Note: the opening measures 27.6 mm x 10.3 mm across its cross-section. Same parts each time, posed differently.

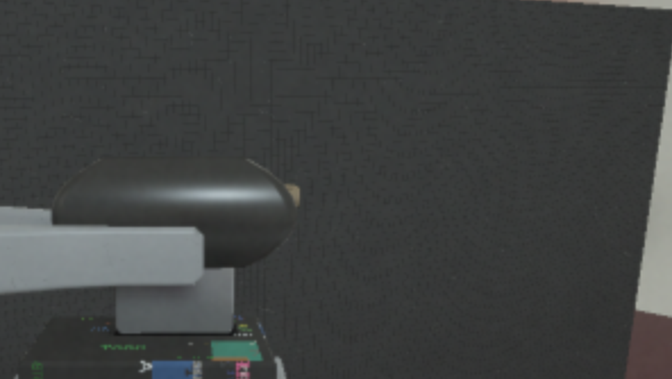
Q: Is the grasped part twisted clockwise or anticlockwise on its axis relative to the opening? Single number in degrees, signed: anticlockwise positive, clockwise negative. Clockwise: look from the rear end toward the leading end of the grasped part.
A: 0
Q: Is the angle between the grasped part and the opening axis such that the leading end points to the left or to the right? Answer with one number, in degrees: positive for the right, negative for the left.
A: 0
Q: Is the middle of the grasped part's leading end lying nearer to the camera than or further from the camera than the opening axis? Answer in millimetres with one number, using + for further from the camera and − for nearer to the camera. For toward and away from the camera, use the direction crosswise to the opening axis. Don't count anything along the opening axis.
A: 0.0
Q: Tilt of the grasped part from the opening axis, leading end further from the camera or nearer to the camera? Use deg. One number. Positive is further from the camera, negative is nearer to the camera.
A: 0
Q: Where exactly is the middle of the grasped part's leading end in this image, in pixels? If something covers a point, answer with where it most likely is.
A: [174, 327]
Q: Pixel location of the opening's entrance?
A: [173, 328]
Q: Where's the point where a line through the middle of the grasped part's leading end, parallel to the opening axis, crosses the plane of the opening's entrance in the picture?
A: [174, 328]
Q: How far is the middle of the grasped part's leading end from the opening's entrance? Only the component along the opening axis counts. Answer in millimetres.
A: 0.2 mm

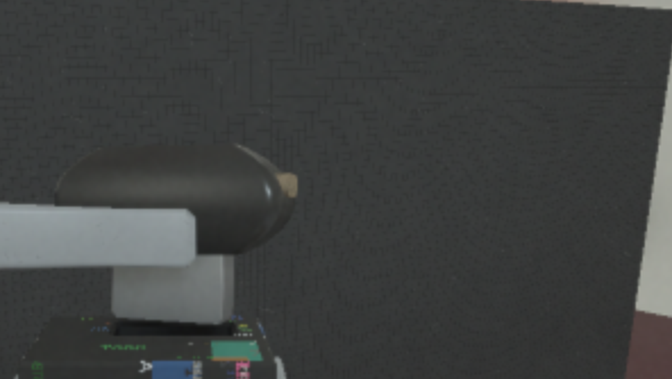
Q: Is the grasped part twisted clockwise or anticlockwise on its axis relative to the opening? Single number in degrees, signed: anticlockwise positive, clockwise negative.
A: -20
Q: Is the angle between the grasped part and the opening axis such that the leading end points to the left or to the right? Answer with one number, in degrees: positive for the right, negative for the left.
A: -1
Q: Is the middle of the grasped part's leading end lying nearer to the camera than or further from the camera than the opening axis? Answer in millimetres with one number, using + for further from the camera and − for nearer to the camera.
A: 0.0
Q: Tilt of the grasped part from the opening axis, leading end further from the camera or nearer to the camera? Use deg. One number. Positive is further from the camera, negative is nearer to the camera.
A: -6
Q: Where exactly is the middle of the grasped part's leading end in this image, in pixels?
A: [172, 318]
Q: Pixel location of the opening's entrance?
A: [173, 328]
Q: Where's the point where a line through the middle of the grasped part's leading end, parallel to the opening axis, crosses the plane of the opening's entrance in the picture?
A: [172, 328]
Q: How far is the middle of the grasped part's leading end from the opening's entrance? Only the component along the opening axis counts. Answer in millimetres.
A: 2.5 mm

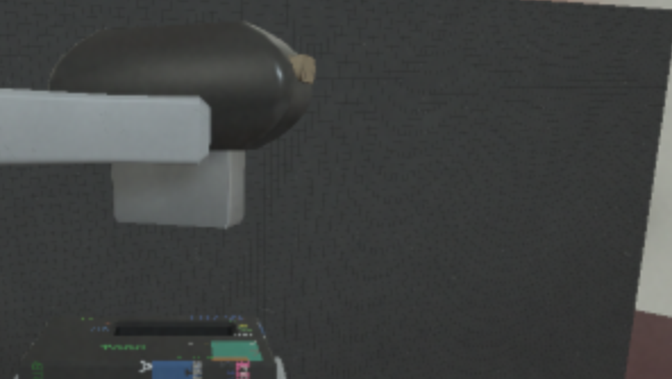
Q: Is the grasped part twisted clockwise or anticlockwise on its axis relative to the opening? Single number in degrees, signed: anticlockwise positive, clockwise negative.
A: -24
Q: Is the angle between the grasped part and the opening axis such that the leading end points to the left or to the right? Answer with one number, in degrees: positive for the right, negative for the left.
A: 0
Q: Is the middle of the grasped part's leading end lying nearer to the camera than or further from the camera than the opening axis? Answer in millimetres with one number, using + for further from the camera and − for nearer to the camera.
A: -6.1
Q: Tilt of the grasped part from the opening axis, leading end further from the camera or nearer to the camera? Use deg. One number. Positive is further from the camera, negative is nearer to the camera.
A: 0
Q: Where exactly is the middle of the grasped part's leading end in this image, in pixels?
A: [178, 222]
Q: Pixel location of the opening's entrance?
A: [173, 328]
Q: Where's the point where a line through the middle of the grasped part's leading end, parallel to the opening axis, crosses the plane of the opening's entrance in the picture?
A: [178, 335]
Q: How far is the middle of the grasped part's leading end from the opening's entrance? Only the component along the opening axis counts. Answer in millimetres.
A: 25.6 mm

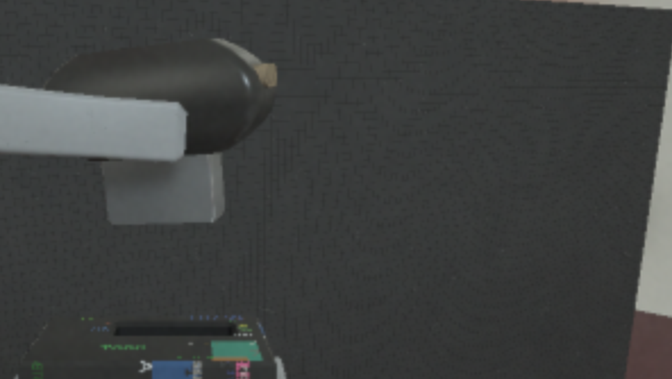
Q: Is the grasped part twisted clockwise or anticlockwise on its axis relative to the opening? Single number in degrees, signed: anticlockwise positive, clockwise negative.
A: -19
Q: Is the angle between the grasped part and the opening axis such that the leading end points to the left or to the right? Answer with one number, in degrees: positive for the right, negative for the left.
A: 5
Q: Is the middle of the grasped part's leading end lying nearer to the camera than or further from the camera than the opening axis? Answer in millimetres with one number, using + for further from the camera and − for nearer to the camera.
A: 11.0
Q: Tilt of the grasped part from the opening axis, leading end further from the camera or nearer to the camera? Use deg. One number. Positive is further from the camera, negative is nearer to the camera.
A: 3
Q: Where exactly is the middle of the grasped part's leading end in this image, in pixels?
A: [167, 219]
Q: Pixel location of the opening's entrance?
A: [173, 328]
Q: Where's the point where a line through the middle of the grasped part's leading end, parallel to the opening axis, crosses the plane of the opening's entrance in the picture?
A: [167, 316]
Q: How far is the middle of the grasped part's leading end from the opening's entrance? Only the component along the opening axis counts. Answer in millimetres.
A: 24.1 mm

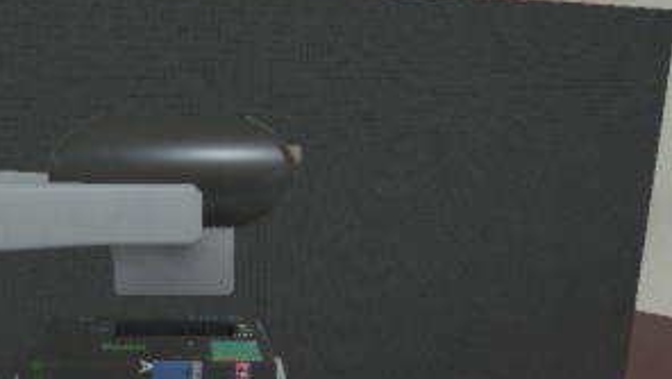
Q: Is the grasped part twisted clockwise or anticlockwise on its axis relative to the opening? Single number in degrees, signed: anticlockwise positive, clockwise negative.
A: 0
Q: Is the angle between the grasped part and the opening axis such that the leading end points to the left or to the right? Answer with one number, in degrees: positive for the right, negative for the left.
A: 0
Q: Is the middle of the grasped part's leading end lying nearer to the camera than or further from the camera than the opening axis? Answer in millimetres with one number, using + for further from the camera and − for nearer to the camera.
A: 0.0
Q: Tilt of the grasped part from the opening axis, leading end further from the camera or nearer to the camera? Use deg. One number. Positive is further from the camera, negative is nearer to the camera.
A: 0
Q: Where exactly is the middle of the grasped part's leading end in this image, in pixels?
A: [173, 291]
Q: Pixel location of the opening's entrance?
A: [173, 328]
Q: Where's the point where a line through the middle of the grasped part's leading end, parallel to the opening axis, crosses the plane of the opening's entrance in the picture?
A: [173, 328]
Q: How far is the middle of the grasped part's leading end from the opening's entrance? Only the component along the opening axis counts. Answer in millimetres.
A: 8.9 mm

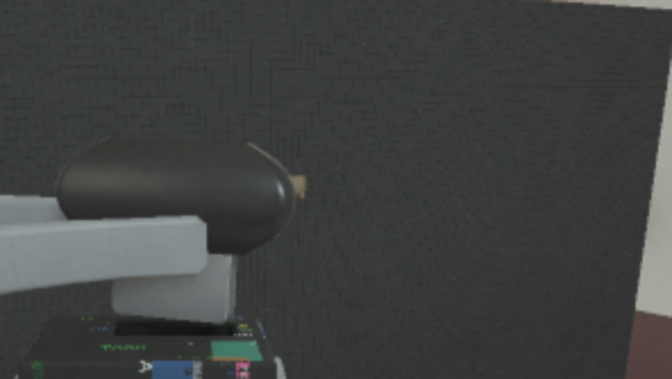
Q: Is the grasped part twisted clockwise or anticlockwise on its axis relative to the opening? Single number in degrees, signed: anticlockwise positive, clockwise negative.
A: -14
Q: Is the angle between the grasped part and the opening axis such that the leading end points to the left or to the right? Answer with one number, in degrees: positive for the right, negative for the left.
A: -3
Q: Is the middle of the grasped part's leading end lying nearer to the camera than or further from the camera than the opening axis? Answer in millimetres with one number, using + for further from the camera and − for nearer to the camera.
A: -2.0
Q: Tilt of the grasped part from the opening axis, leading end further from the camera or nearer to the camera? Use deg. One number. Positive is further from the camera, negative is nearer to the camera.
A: -4
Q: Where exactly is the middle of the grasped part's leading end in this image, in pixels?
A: [173, 315]
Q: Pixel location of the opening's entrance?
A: [173, 328]
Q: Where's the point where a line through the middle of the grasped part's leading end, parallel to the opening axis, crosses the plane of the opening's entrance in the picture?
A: [173, 330]
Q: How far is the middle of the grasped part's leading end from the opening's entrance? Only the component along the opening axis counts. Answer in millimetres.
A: 3.7 mm

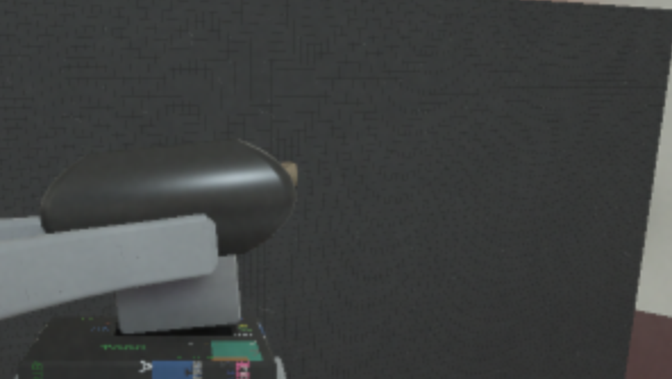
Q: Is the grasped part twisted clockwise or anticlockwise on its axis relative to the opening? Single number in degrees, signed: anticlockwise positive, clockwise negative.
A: 0
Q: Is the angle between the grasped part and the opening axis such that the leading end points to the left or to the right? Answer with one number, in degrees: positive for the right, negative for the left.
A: 6
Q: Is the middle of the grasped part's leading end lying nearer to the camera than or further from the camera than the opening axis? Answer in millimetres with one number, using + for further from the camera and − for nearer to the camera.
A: -6.0
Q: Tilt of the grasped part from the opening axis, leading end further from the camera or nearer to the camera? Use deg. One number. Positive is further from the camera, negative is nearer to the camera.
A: 1
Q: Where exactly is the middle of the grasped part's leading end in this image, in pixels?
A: [180, 322]
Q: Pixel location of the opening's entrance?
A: [173, 328]
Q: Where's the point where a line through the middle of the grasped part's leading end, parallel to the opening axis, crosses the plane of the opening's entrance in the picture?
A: [180, 335]
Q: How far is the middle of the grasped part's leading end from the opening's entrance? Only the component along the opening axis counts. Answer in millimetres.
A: 3.0 mm

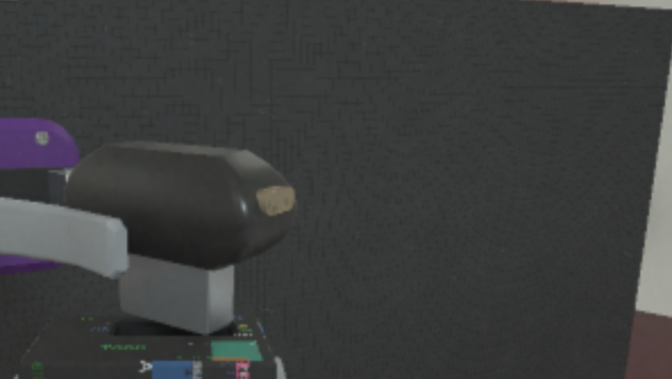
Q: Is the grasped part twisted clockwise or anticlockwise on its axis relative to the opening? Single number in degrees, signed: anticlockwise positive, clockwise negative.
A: -39
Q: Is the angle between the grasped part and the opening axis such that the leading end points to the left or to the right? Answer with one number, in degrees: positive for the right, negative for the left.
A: 0
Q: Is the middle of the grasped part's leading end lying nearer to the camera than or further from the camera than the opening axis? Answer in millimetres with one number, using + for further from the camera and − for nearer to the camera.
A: 0.0
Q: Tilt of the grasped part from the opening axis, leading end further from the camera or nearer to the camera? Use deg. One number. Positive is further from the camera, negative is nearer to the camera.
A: 5
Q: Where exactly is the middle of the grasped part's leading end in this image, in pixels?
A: [174, 317]
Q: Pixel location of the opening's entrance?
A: [173, 328]
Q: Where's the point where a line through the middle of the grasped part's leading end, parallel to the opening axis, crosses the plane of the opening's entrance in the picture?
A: [174, 328]
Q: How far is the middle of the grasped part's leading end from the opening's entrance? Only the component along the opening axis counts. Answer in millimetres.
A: 2.6 mm
